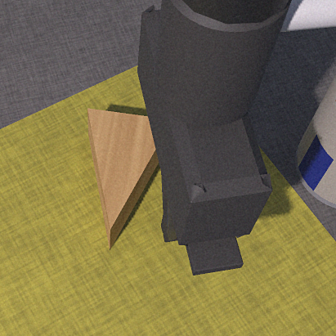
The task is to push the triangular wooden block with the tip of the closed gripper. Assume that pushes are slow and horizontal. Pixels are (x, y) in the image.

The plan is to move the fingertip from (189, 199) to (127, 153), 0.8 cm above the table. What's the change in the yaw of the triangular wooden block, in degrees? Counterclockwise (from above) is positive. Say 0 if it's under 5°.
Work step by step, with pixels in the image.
In the image, it goes mostly left.
The center of mass is at (122, 163). Projected to the push's height, it's at (122, 169).
The push's line passes above the center of mass.
Pushing left, above the center of mass, turns it counterclockwise.
Answer: 38
